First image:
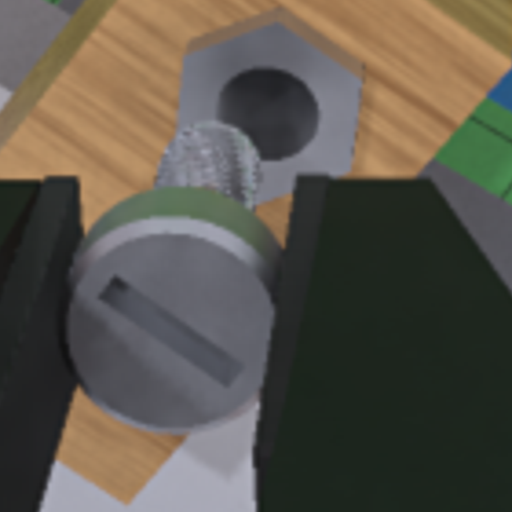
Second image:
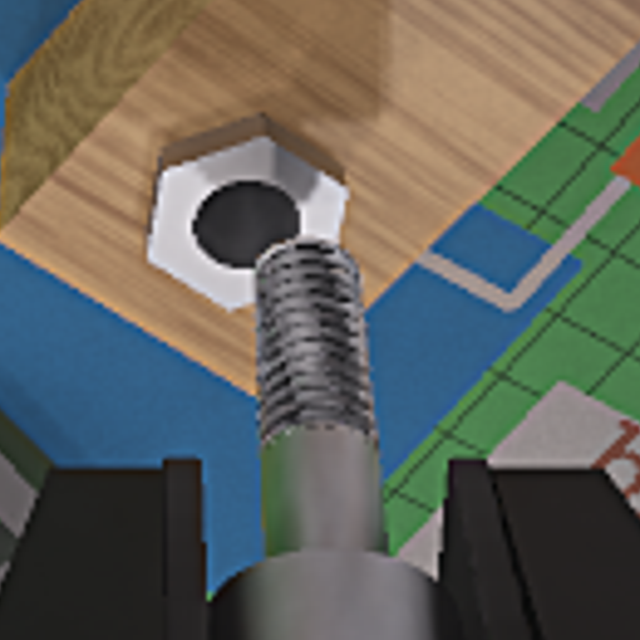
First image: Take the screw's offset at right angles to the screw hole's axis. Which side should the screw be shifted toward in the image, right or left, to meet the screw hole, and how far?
Right, 3.2 mm
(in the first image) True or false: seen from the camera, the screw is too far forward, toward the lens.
False
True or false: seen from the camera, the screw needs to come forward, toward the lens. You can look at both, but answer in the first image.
True
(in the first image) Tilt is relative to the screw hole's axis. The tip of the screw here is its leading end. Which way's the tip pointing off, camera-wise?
Away from the camera.
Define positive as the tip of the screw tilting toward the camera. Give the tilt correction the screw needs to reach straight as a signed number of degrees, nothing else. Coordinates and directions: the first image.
9
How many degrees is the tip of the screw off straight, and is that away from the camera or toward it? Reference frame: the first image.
9°, away from the camera
